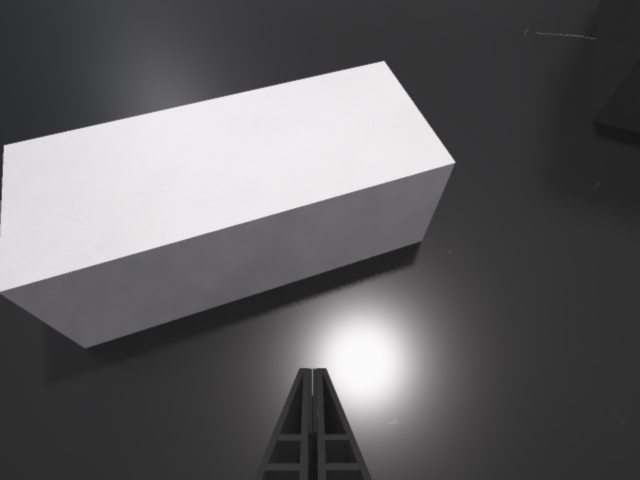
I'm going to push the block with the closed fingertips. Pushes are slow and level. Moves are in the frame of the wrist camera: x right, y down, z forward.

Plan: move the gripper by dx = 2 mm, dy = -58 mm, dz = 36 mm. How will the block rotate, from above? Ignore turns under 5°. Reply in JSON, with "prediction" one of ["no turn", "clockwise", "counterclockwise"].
{"prediction": "counterclockwise"}
